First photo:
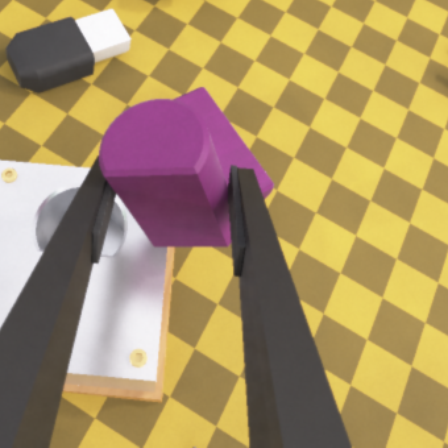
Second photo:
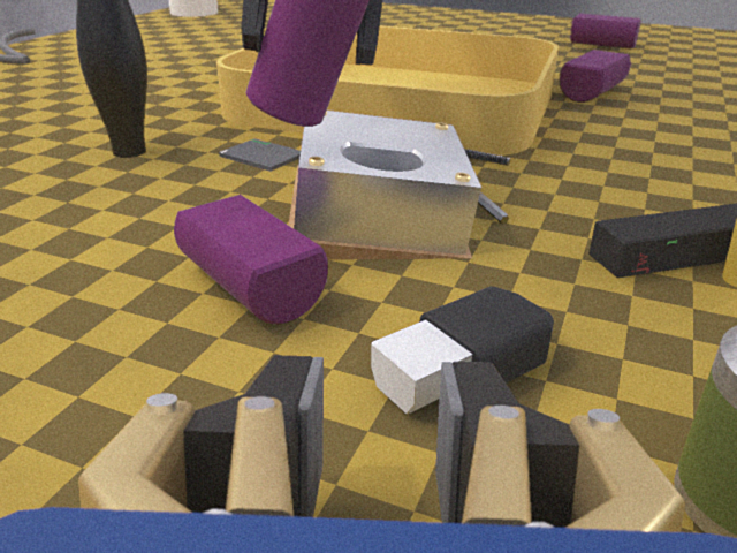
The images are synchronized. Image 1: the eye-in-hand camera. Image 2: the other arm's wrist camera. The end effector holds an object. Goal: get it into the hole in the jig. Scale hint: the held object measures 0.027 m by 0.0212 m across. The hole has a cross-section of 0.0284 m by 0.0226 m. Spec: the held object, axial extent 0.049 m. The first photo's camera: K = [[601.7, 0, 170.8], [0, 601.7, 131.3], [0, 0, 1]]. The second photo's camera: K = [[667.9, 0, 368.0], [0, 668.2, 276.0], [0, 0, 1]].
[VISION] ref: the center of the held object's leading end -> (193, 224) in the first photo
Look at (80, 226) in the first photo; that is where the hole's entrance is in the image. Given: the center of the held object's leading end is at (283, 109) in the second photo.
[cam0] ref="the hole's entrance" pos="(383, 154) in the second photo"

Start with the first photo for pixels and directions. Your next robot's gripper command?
Swing the object's back end 15° to the right and 3° nearer to the camera, pivoting on its tip. Shift the object 34.8 mm to the left and 6.2 mm further from the camera. Then slide it straight in.
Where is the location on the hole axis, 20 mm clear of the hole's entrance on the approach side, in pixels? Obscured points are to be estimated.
(73, 201)
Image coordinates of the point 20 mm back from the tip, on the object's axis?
(178, 195)
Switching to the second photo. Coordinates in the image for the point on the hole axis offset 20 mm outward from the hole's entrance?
(391, 97)
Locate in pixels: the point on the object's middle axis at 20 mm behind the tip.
(303, 52)
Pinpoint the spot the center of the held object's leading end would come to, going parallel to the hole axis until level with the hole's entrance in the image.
(281, 142)
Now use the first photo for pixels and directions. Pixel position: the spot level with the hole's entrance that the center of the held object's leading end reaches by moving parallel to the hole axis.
(190, 237)
